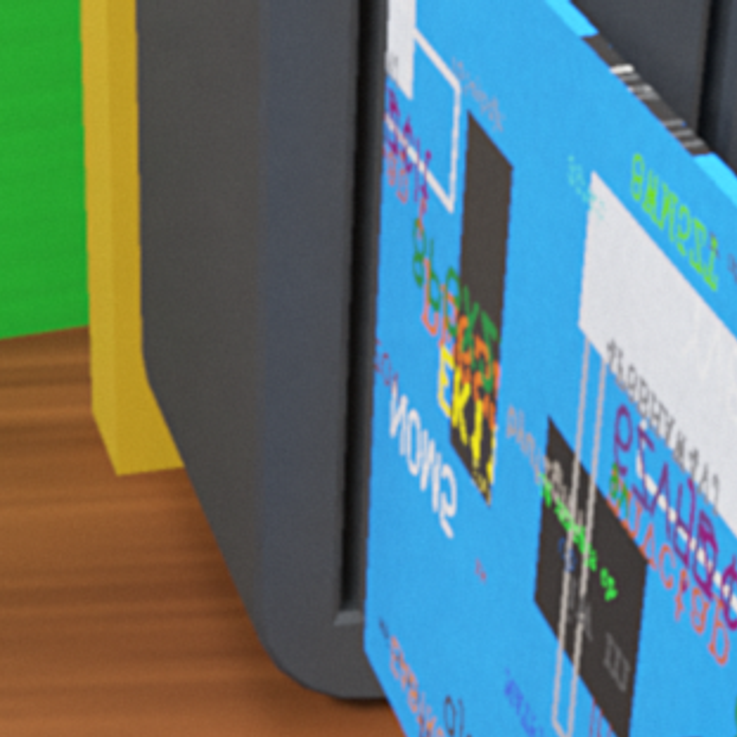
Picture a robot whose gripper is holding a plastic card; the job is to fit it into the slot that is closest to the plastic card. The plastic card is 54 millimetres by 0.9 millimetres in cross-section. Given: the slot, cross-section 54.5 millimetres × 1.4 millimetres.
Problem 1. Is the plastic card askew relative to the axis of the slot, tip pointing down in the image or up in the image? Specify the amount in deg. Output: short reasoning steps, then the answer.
Tip at (385, 280)
50 mm back along its center line: (655, 705)
If it were straight, that would be at (654, 703)
The difference has a component of 2.4 px down in the image
At about 18.3 px/mm, that's 2.4 / 18.3 = 0.1 mm
Its tail end leans asin(0.1 / 50) = 0° that way
=> 0°

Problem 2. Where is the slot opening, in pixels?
(363, 251)

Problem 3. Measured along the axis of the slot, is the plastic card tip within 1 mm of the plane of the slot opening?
No

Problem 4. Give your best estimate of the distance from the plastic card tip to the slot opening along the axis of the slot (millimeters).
5.1 mm

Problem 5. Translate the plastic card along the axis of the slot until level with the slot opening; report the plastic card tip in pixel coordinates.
(364, 247)

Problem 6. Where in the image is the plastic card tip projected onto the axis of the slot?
(384, 283)
